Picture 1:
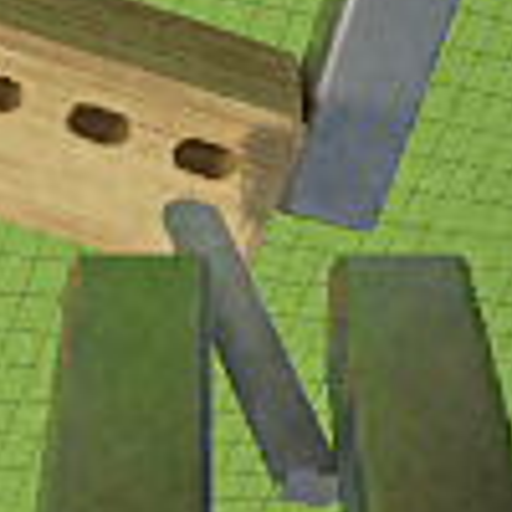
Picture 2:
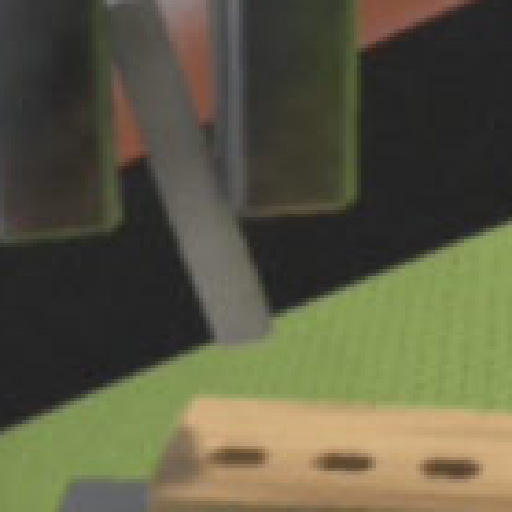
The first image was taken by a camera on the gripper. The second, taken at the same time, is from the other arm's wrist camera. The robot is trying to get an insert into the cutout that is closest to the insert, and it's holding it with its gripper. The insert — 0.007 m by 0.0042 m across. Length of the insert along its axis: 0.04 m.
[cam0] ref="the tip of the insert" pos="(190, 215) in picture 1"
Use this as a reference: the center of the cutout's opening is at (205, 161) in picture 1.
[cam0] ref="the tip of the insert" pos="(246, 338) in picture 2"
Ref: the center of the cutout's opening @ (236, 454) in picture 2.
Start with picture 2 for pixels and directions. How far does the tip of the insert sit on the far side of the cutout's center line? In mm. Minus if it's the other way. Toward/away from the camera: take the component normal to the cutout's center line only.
-2.5

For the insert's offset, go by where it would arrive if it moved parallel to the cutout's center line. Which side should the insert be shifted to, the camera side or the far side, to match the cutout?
The far side, 2.5 mm.
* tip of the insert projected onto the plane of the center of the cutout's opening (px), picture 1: (194, 140)
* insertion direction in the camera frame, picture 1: [0.01, -0.51, 0.86]
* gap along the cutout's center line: 16.5 mm
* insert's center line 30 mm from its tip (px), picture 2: (155, 87)

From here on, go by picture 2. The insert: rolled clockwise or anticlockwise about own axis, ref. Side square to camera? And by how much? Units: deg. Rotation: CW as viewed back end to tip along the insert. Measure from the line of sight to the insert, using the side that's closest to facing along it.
Hard to tell from this view: probably between 50° clockwise and 22° clockwise. I'd look again from closer, or from another side.
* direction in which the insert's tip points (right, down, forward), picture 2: [0.30, 0.85, 0.43]
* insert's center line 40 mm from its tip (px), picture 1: (311, 487)

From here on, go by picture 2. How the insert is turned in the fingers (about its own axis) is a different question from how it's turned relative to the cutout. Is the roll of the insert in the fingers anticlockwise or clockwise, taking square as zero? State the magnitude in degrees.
clockwise, 30°

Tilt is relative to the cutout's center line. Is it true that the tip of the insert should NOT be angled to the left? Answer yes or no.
no

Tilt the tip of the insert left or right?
Left
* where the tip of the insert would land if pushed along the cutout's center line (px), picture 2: (250, 464)

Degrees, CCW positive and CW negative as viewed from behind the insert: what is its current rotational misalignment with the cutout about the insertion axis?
-9°

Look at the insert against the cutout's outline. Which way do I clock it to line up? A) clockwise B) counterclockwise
B
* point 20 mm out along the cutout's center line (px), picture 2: (231, 301)

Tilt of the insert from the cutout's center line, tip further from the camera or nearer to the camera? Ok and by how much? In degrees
nearer, 4°

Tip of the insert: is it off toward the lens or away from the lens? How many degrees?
Toward the lens, 4°
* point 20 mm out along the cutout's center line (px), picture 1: (202, 255)

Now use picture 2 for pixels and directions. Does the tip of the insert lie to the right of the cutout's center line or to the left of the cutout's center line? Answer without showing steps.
right

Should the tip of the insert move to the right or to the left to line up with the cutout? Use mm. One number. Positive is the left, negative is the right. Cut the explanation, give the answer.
1.6

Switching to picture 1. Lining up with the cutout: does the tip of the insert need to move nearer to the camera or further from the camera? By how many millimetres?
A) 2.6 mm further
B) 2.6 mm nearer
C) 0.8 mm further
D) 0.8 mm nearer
A

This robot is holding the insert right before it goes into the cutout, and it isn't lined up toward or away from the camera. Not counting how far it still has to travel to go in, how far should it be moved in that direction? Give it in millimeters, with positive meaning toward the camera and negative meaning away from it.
-2.6 mm
